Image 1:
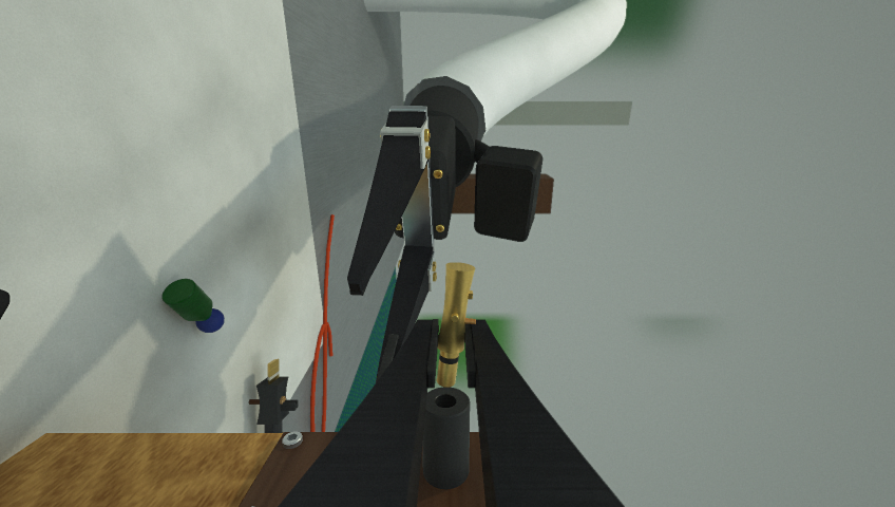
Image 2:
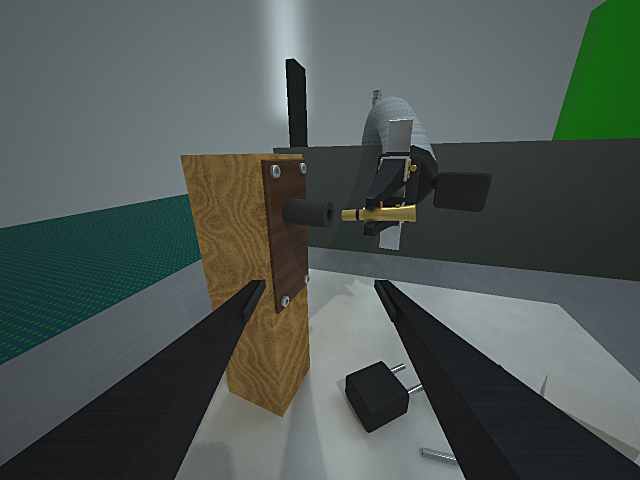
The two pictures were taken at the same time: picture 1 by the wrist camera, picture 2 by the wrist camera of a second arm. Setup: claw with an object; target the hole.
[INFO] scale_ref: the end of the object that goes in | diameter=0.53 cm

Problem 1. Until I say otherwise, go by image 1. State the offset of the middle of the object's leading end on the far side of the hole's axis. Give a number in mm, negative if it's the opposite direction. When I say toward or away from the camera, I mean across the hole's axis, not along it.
-1.2

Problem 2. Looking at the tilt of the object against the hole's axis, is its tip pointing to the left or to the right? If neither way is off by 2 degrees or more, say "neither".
left

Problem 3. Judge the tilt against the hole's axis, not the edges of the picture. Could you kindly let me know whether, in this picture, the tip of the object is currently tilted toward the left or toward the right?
The tip is tilted toward the left.
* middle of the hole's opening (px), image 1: (445, 400)
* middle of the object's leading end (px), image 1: (445, 381)
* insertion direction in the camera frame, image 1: [0.00, 0.97, 0.25]
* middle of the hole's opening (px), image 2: (329, 214)
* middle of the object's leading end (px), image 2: (343, 215)
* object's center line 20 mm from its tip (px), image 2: (383, 214)
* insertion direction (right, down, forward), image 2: [-0.92, -0.12, 0.38]
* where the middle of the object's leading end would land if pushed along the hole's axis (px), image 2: (330, 214)
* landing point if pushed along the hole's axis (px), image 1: (445, 403)
